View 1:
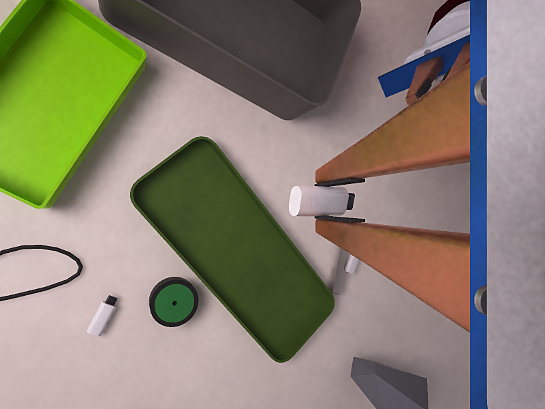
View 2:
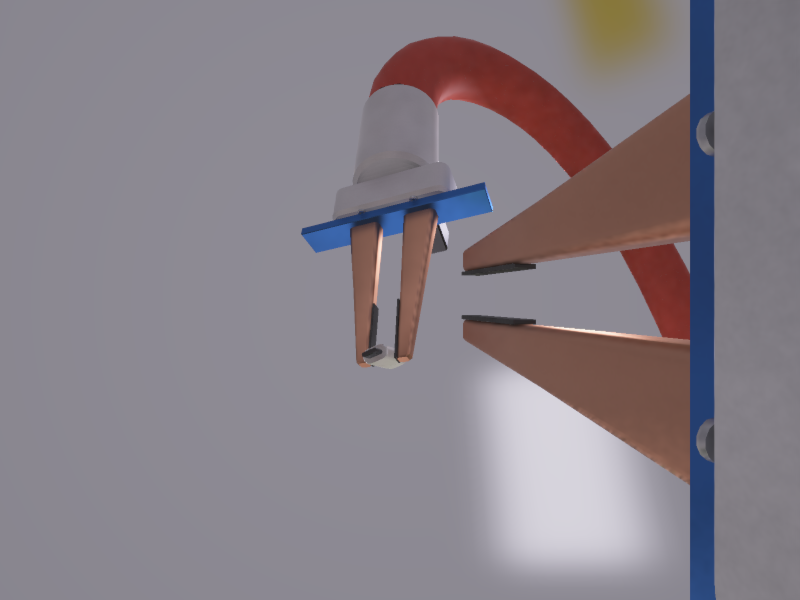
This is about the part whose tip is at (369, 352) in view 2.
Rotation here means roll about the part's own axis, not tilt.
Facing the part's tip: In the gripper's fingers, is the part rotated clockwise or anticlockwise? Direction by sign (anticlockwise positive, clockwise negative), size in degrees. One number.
14
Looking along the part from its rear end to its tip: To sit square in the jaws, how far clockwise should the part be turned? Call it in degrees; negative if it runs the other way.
-14
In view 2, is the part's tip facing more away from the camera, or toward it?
toward
